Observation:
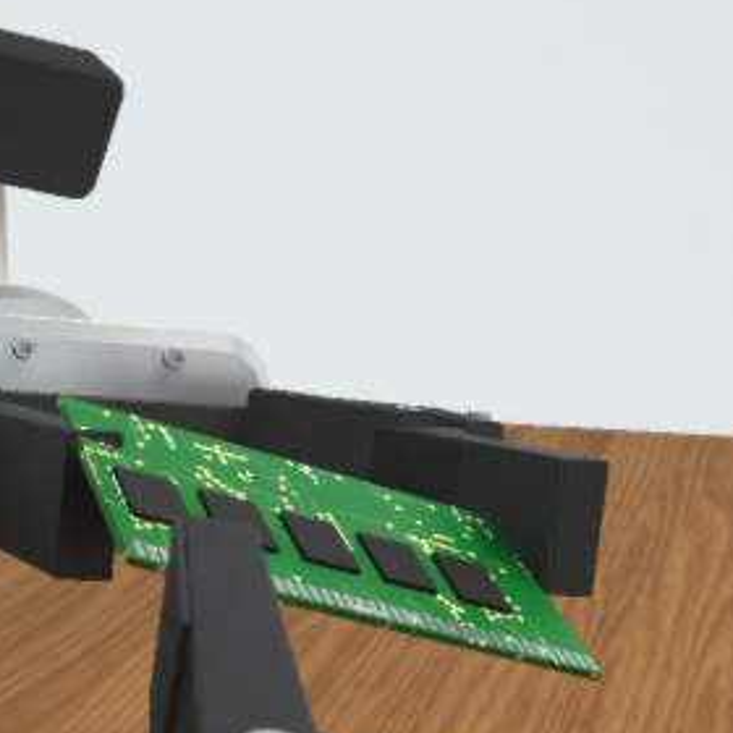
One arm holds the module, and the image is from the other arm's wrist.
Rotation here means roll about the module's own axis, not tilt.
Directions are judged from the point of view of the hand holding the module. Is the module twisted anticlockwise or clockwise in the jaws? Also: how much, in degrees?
13° anticlockwise
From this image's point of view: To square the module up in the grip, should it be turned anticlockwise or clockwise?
anticlockwise
